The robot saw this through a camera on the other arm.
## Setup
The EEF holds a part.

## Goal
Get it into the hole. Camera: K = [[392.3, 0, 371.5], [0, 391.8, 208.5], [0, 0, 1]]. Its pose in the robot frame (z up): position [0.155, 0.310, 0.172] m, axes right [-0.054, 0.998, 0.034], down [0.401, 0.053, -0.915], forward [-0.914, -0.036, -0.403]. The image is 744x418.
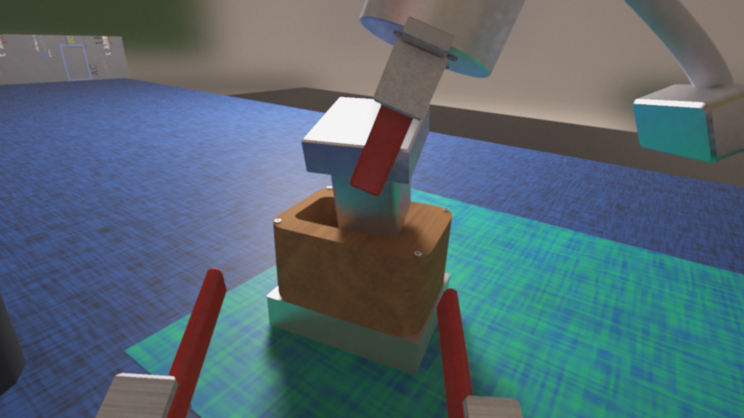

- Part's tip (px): (375, 213)
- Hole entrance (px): (336, 211)
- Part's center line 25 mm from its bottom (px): (373, 178)
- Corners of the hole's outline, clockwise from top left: (290, 217), (324, 195), (379, 206), (352, 231)
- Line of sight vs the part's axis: 51.3°
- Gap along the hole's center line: 5.1 mm
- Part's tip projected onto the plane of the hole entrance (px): (375, 221)
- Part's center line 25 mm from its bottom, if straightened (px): (377, 173)
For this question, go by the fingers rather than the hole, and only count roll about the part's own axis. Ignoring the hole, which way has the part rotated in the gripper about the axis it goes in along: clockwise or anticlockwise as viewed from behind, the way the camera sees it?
clockwise
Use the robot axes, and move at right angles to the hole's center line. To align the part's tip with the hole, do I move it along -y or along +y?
-y
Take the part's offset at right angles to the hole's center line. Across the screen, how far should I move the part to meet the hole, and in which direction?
23.3 mm to the left
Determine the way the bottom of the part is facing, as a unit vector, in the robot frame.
[-0.25, 0.07, -0.97]
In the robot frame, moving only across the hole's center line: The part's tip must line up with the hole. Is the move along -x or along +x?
-x
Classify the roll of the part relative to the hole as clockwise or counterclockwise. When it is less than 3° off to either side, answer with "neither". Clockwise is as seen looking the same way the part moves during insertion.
Counterclockwise
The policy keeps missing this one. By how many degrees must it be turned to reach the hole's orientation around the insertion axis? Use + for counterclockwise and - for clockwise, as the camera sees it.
-6.4°
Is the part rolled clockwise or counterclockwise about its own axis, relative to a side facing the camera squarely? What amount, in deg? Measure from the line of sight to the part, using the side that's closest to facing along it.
18.4° clockwise
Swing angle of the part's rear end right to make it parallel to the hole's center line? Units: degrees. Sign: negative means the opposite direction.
5.4
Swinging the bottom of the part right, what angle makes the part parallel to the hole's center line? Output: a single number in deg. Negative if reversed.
-5.4
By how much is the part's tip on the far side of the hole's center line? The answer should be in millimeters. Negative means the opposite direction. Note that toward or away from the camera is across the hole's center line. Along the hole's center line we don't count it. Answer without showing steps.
-12.9
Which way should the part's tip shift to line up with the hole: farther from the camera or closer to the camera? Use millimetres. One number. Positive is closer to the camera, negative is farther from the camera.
-12.9
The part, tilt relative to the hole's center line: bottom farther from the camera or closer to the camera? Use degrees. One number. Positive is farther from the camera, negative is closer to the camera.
14.1
